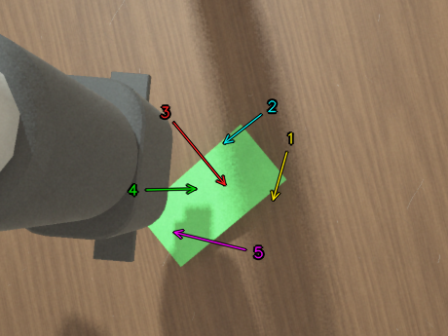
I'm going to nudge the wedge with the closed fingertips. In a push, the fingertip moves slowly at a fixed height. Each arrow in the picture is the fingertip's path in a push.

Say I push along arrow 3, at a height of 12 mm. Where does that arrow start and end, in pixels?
From [173, 122] to [224, 184]

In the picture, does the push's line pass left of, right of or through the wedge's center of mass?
Through it

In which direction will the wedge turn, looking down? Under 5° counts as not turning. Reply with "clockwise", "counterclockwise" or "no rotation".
no rotation
